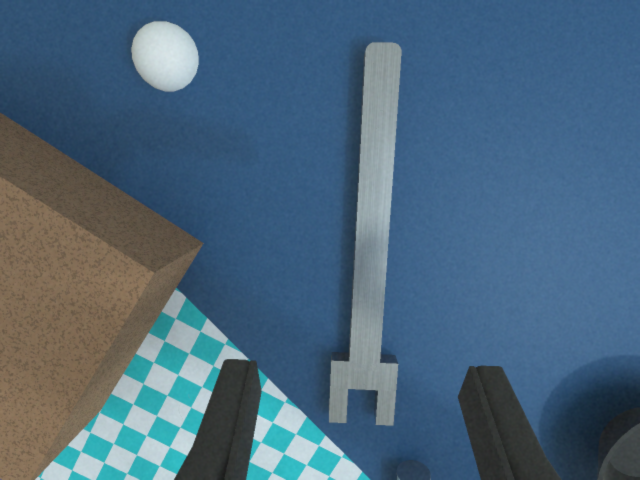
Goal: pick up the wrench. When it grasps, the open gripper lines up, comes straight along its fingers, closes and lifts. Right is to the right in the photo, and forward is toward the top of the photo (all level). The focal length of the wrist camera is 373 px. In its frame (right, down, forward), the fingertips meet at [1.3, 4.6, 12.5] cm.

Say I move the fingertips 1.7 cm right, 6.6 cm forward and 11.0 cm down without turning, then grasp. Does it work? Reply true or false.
false

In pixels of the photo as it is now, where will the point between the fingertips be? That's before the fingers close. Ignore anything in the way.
[378, 172]

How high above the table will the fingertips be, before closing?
3.9 cm
